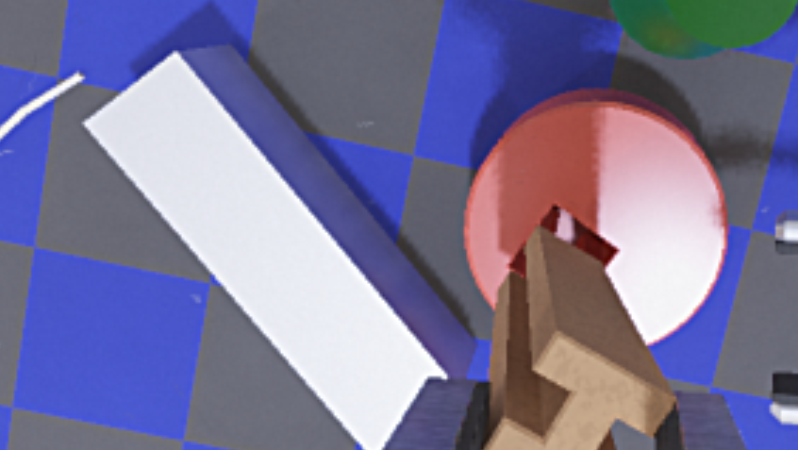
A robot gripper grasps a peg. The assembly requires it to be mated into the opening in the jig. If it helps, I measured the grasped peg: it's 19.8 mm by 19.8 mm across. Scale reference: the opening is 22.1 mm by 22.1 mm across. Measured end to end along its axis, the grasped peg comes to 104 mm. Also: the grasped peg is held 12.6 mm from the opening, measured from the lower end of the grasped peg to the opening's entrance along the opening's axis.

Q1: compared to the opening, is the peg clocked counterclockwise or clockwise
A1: counterclockwise
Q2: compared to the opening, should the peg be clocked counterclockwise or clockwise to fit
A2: clockwise
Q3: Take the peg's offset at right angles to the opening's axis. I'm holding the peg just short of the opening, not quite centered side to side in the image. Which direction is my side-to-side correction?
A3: Rightward.
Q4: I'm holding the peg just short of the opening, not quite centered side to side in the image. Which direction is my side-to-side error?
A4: Leftward.
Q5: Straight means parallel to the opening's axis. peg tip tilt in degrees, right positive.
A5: -5
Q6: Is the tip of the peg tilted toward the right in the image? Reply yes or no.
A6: no
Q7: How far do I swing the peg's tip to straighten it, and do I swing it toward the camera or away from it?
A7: 9°, toward the camera
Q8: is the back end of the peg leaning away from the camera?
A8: no
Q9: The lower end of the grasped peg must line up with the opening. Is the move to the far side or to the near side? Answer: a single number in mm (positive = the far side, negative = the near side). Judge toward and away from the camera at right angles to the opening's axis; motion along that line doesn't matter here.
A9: -1.1
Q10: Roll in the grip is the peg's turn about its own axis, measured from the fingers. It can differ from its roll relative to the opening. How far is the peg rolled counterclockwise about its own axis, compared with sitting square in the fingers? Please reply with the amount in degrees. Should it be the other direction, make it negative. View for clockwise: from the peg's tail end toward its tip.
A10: -28
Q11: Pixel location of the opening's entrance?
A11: x=563, y=258
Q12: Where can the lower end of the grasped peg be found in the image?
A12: x=550, y=276
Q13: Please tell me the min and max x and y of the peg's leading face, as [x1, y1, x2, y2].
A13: [504, 227, 594, 324]
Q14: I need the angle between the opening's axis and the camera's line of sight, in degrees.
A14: 19
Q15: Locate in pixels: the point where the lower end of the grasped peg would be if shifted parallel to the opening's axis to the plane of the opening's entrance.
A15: x=553, y=260
